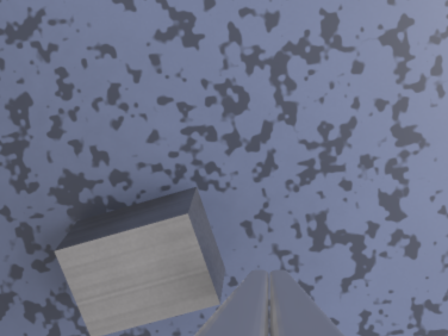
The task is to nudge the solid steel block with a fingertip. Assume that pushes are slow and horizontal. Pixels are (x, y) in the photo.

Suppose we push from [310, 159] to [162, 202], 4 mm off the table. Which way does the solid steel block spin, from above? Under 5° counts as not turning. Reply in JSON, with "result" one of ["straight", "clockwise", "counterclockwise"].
{"result": "counterclockwise"}
